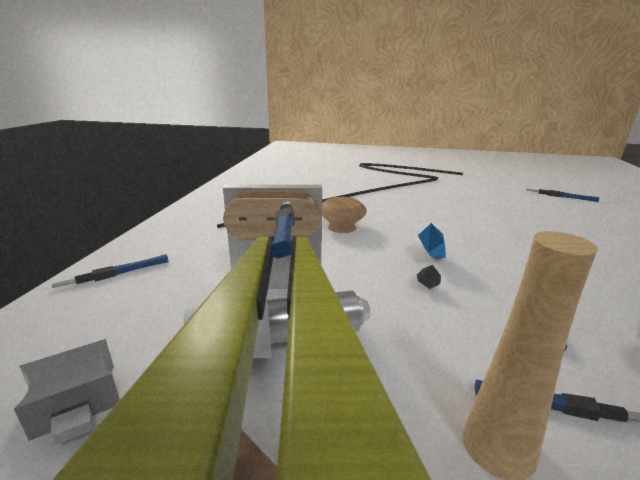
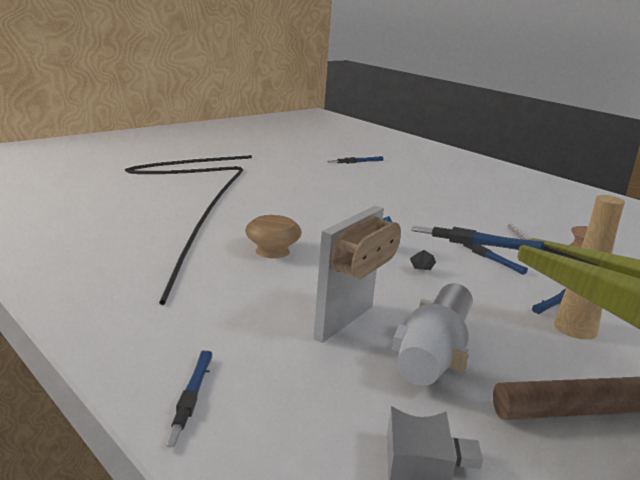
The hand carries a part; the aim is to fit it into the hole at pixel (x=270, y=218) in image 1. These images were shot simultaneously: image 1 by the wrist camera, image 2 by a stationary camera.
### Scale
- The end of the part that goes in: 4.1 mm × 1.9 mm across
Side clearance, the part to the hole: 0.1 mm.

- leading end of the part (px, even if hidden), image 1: (286, 203)
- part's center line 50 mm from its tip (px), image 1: (283, 231)
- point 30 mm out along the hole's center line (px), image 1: (265, 242)
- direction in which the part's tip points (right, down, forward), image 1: [-0.06, -0.30, 0.95]
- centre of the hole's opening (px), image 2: (378, 249)
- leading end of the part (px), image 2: (412, 228)
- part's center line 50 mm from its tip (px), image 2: (501, 241)
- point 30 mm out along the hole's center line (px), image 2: (426, 265)
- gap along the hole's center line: 14.0 mm
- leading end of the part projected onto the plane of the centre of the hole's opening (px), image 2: (389, 221)
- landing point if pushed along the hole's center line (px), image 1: (288, 194)
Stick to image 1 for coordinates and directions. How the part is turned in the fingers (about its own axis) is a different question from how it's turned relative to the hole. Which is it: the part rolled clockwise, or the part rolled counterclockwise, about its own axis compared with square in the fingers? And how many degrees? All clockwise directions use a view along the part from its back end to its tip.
Hard to tell from this view: probably between 4° counterclockwise and 37° counterclockwise. A closer look or another angle would help.
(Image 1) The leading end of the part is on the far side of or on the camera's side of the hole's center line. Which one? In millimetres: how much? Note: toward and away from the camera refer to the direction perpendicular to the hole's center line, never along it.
camera's side, 15.6 mm
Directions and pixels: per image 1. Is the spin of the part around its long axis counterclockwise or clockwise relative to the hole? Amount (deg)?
Can't tell exactly from this view: somewhere between 1° clockwise and 32° counterclockwise. I'd look again from closer, or from another side.
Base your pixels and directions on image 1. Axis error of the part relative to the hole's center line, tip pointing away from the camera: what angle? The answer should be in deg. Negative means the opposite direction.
8
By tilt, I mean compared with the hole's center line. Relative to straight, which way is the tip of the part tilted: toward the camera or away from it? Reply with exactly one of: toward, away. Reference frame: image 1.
away
